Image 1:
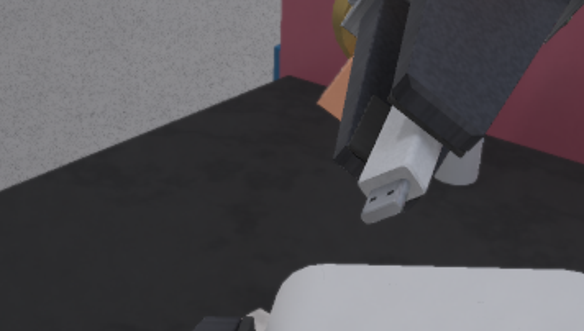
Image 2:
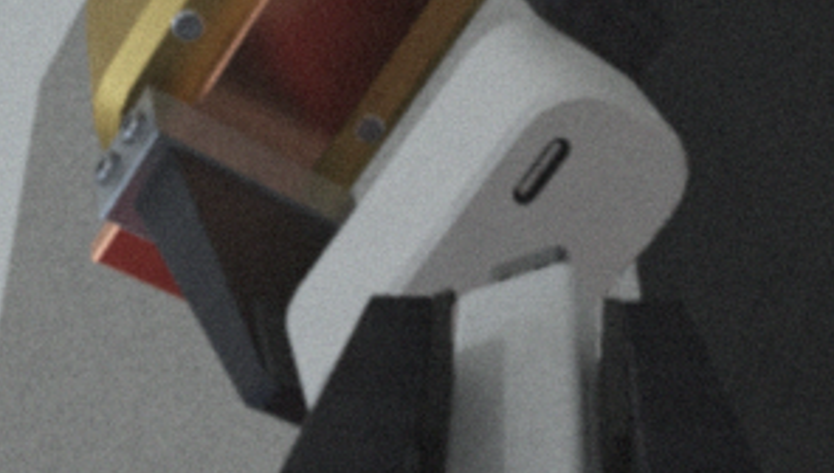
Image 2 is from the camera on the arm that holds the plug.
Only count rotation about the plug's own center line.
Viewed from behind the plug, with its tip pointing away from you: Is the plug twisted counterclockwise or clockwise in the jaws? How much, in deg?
Counterclockwise, 22°
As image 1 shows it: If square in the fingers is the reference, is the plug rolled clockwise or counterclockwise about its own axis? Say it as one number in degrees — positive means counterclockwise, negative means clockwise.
-22
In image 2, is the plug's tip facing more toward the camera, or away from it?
Away
